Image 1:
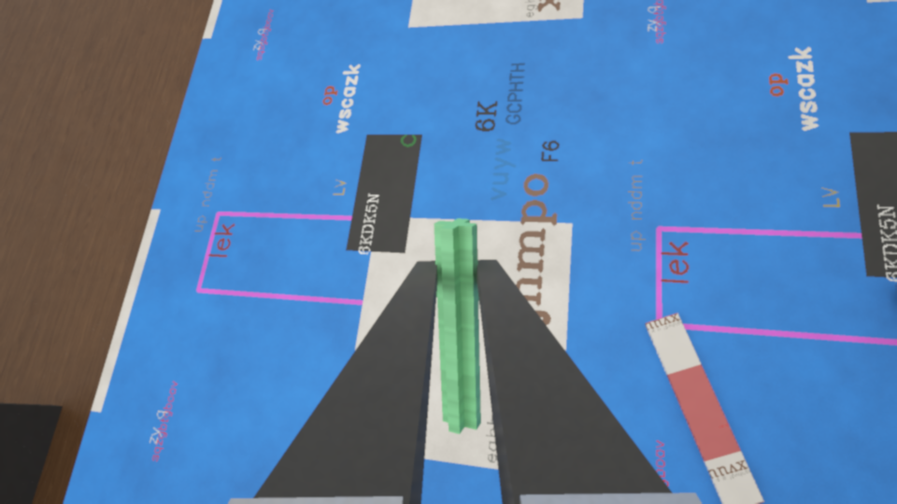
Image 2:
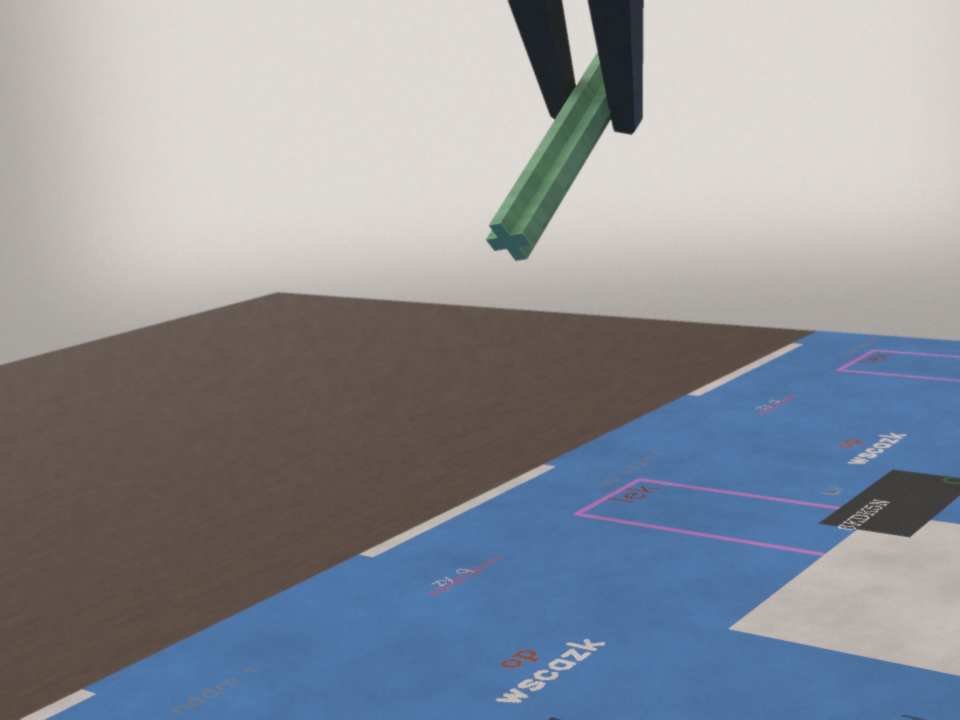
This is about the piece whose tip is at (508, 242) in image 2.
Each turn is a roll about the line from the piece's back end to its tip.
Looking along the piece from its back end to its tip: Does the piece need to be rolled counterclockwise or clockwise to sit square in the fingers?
counterclockwise
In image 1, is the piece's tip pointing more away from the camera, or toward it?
away
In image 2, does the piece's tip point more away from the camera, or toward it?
toward
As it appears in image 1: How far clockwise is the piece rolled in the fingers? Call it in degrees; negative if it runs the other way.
25
